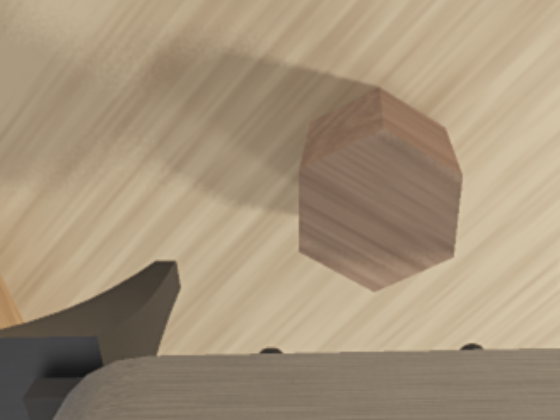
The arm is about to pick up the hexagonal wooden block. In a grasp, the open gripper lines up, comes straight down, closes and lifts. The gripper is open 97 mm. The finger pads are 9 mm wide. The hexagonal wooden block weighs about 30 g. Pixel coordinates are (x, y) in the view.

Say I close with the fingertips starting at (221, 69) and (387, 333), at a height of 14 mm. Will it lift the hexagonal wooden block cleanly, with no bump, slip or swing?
No
